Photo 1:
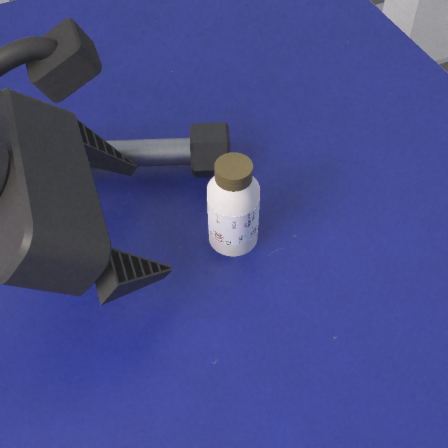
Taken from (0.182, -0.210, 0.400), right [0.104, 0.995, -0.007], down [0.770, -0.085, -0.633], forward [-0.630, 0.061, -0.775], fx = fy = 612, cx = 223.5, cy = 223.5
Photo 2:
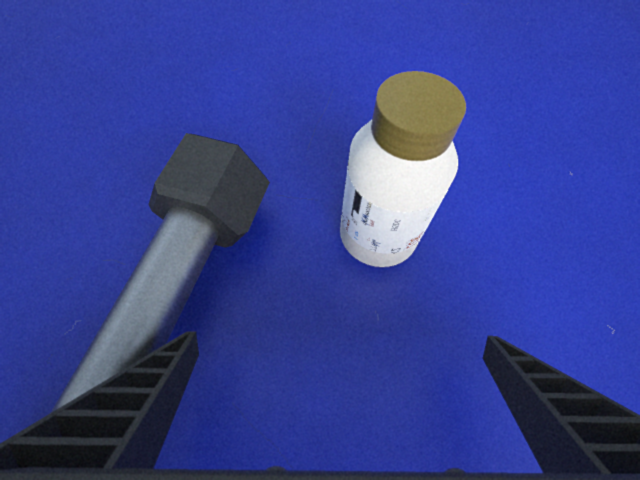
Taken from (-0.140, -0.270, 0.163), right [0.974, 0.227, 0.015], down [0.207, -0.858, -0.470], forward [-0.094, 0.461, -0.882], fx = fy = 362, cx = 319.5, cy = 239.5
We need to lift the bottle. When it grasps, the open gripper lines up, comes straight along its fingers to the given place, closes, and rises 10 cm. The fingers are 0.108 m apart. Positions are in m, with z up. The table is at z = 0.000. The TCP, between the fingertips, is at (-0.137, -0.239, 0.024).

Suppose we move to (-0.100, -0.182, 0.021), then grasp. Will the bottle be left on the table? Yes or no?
Yes
